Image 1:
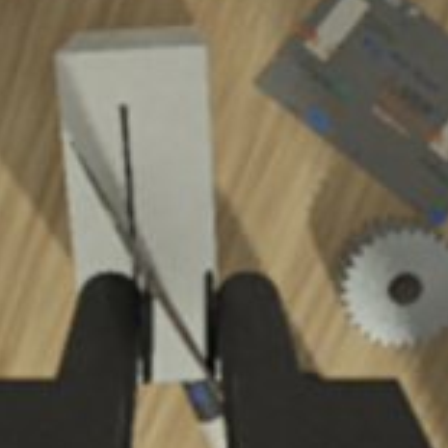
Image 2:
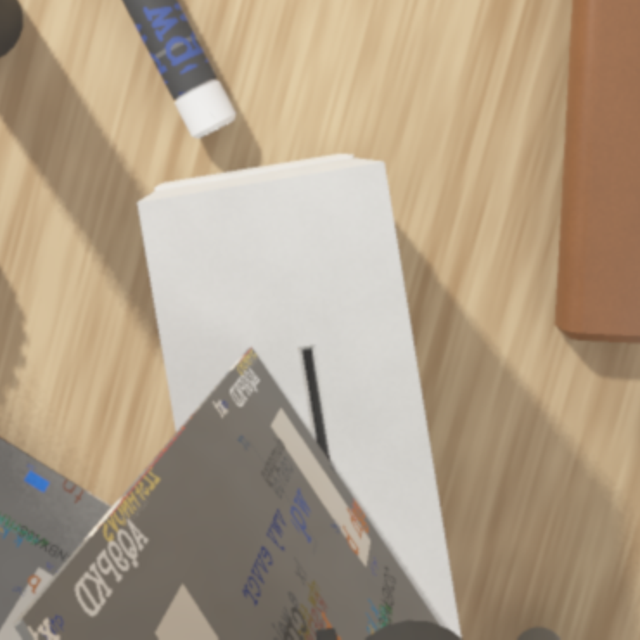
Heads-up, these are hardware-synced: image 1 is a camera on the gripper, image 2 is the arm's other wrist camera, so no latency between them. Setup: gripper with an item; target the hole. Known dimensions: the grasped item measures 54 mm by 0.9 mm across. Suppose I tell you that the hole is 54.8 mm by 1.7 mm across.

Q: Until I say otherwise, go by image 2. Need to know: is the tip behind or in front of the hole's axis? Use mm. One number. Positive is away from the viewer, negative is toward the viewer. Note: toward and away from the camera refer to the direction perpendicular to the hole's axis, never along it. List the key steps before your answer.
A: Image 2: tip at (347, 493), hole at (334, 518)
Image 1: tip at (121, 223), hole at (129, 202)
Let g be the gap along the axis, d the offset away from image 2's camera, and s the offset to the right in image 2
s ≈ 3.1 mm
In image 2 it looks -3.1 mm out along the axis: 0.38 g + 0.92 d - 0.02 s = -3.1
In image 1 it looks 5.9 mm out along the axis: 0.29 g - 0.91 d + 0.29 s = 5.9
Solving: g = 3.0 mm, d = -4.5 mm
Final answer: -4.5
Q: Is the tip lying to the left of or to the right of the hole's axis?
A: right
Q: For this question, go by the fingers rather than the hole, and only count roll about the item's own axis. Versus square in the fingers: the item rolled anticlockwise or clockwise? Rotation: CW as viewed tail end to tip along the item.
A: anticlockwise
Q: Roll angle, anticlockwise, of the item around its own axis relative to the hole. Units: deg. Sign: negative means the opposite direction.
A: 26
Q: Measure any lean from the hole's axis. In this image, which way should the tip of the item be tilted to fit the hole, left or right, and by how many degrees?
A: Left, 12 degrees
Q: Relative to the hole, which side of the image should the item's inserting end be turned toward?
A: Left
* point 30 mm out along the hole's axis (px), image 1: (125, 238)
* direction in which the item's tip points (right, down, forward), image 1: [-0.24, -0.26, 0.94]
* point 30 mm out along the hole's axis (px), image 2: (360, 610)
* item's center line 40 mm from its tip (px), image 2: (315, 623)
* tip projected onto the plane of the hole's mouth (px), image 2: (345, 486)
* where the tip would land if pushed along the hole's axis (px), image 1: (122, 220)
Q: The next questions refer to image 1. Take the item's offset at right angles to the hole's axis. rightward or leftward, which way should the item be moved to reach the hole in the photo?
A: rightward
